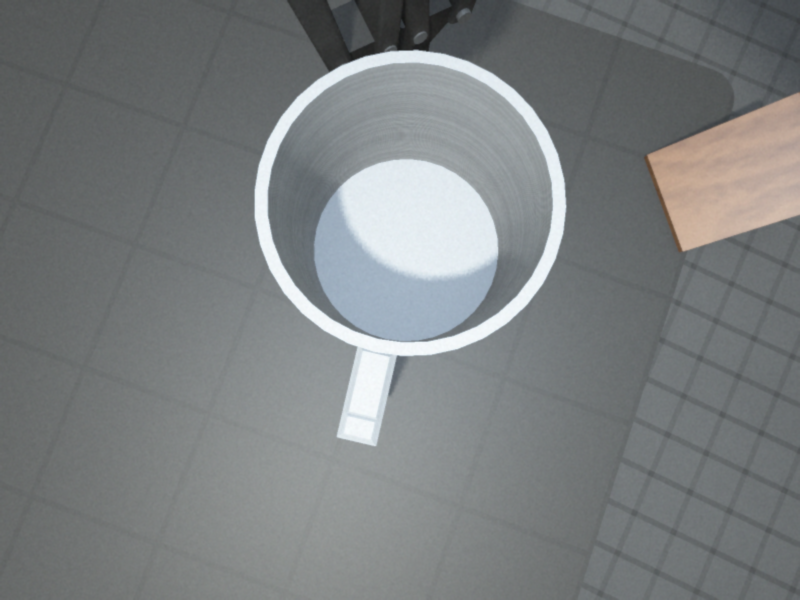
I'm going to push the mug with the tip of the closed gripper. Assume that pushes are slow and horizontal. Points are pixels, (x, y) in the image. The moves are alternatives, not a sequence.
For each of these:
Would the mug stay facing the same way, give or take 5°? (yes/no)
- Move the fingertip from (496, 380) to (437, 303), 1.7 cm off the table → yes
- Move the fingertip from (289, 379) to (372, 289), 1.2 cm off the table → yes
